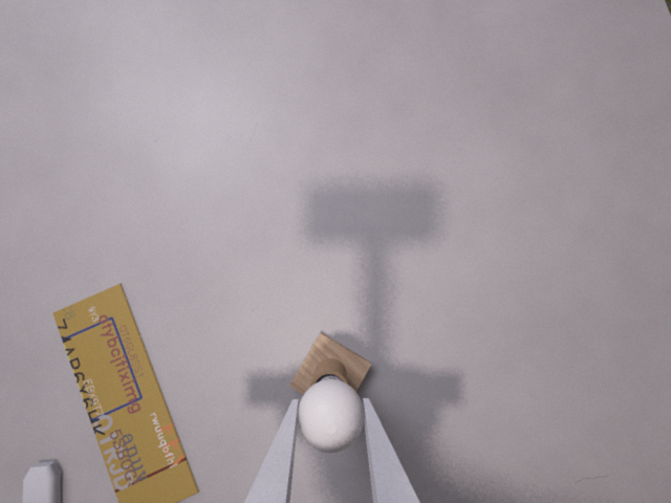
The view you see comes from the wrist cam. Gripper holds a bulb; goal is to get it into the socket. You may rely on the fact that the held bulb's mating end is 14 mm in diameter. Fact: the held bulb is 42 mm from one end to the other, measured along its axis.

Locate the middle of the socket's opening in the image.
[329, 390]
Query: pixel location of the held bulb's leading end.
[330, 390]
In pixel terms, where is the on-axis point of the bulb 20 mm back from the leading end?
[330, 405]
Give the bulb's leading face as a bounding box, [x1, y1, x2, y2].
[316, 376, 344, 405]
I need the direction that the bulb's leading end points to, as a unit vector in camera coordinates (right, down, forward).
[-0.02, 0.09, 1.00]
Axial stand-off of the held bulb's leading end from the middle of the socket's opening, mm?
1.4 mm
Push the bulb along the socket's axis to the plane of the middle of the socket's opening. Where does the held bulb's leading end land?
[330, 389]
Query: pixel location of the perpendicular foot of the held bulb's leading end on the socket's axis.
[329, 391]
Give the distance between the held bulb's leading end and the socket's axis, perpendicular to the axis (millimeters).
0.8
